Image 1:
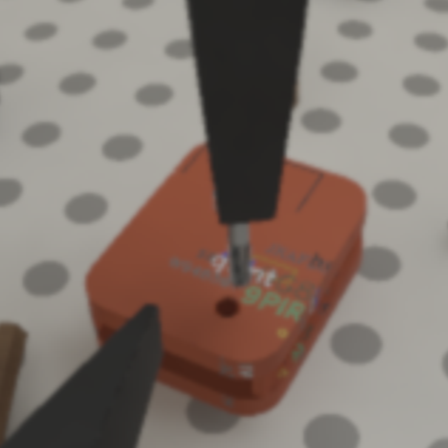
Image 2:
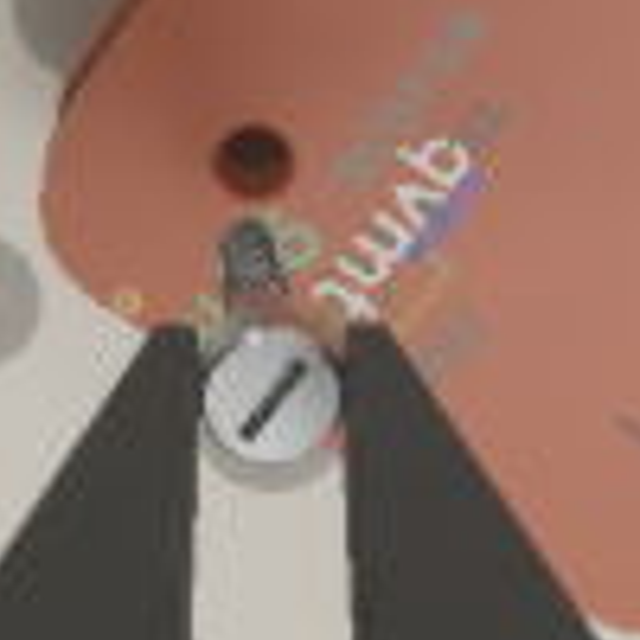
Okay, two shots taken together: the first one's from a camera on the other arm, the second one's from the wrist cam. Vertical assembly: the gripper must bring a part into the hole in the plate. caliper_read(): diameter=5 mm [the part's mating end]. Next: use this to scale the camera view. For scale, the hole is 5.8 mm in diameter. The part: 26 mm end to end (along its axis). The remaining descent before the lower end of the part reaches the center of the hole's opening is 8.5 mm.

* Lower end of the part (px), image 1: (240,280)
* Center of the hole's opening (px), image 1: (227,306)
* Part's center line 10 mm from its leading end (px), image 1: (239,247)
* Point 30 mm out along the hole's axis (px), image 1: (221,212)
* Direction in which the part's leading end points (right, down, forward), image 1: [0.01, 0.73, 0.69]
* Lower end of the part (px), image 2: (250,248)
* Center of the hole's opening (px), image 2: (253,164)
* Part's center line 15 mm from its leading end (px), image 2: (262,330)
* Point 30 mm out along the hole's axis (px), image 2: (251,324)
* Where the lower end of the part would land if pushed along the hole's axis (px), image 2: (251,206)
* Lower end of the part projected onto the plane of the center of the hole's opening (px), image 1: (241,305)
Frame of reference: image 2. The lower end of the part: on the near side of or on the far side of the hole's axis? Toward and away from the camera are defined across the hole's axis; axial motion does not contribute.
Far side
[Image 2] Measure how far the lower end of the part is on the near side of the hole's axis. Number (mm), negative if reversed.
-3.4
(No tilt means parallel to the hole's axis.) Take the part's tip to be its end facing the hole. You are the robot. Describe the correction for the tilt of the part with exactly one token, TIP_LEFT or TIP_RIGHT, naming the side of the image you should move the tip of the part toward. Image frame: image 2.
TIP_RIGHT
